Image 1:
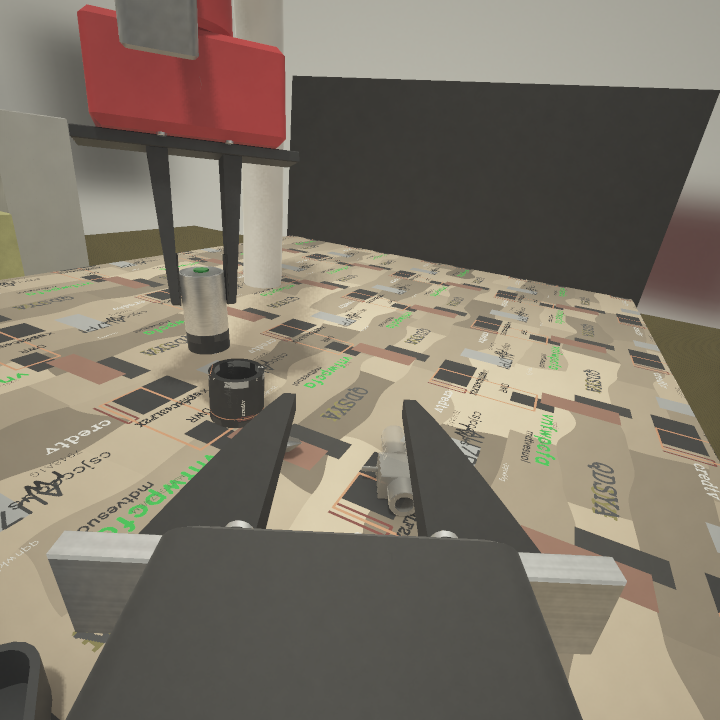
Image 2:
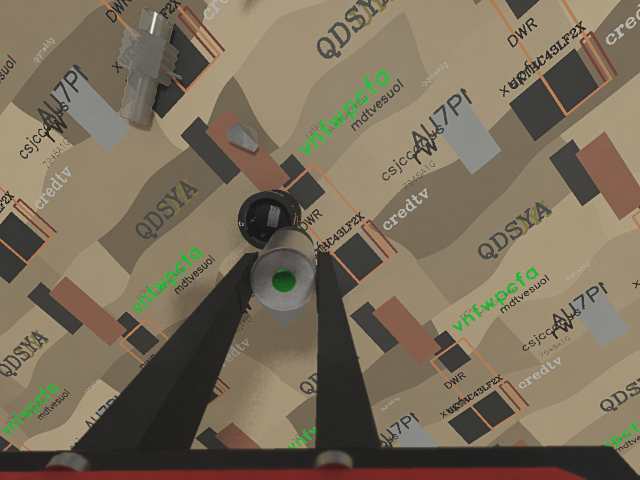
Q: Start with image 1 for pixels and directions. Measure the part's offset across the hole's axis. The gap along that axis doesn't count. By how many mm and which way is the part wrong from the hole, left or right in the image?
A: 16.5 mm left
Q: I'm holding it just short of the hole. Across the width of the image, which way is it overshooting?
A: To the left.
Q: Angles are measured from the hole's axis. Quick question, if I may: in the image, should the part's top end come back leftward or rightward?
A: It should come back 3° rightward.
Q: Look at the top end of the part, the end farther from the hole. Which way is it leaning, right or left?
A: Left
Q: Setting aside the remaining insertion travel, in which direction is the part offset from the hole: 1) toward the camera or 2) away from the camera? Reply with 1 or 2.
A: 2
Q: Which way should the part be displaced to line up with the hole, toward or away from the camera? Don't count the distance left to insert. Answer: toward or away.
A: toward
